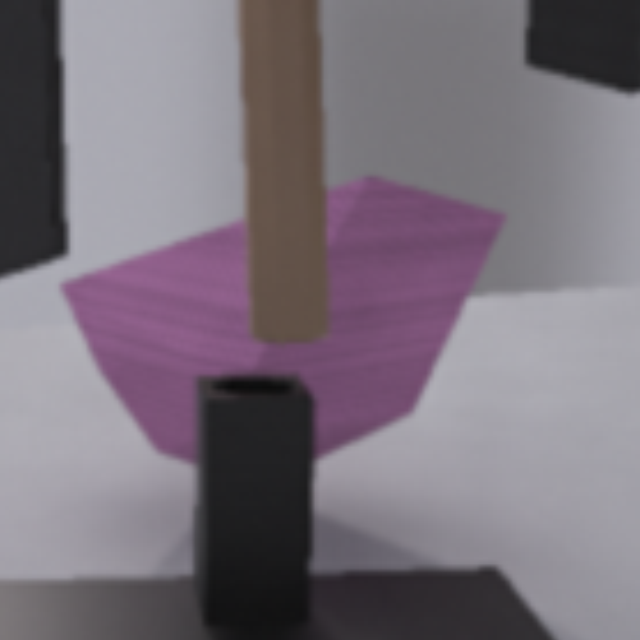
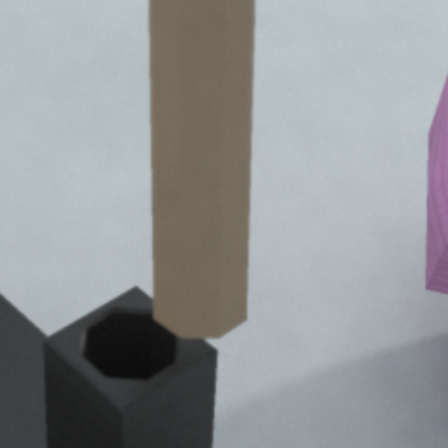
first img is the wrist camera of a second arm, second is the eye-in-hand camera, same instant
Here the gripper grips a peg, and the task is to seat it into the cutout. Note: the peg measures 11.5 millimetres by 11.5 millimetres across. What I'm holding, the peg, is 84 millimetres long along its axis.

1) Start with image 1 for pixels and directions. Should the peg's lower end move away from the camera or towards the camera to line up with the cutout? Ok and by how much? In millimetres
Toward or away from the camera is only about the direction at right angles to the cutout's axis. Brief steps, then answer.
Image 1: leading end at (289, 336), cutout at (254, 385)
Image 2: leading end at (200, 309), cutout at (130, 342)
Let g be the gap along the axis, d the offset away from image 1's camera, and s the offset to the right in image 1
s ≈ 5.1 mm
In image 1 it looks 7.4 mm out along the axis: 0.97 g + 0.23 d = 7.4
In image 2 it looks 8.7 mm across the axis (right is positive): 0.84 d + 0.55 s = 8.7
Solving: g = 6.0 mm, d = 7.0 mm
=> 7.0 mm towards
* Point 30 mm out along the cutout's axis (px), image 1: (257, 181)
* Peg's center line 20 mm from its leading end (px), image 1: (285, 203)
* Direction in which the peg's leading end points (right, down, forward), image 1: [0.04, 0.97, 0.25]
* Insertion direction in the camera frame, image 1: [-0.01, 0.97, 0.25]
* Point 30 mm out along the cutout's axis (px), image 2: (132, 146)
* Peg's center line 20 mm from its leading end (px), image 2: (200, 174)
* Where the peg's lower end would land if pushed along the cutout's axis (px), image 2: (198, 345)
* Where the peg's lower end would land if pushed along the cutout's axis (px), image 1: (288, 375)
